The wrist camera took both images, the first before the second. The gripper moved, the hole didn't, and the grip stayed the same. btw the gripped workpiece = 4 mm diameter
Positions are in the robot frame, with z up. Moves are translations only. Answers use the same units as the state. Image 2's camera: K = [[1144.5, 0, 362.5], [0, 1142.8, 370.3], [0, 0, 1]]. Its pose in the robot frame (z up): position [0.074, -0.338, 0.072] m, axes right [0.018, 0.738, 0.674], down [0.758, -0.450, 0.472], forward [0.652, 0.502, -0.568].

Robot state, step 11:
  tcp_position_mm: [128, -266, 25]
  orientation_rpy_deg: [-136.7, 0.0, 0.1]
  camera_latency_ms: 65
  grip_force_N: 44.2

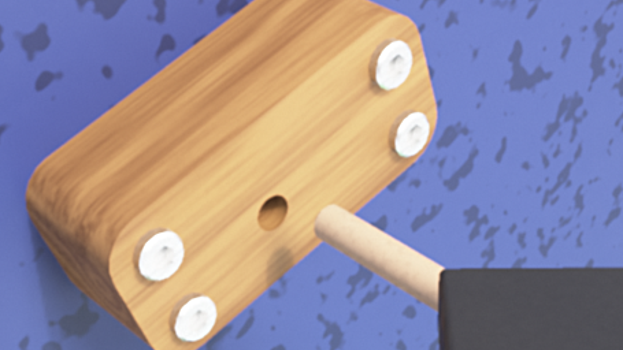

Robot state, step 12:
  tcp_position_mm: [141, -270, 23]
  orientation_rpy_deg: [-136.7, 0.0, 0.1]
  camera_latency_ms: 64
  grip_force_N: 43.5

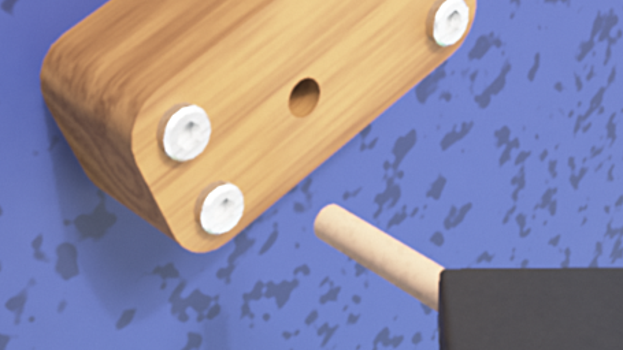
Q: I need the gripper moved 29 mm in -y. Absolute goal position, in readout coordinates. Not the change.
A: [141, -299, 23]

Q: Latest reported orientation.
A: [-136.7, 0.0, 0.1]
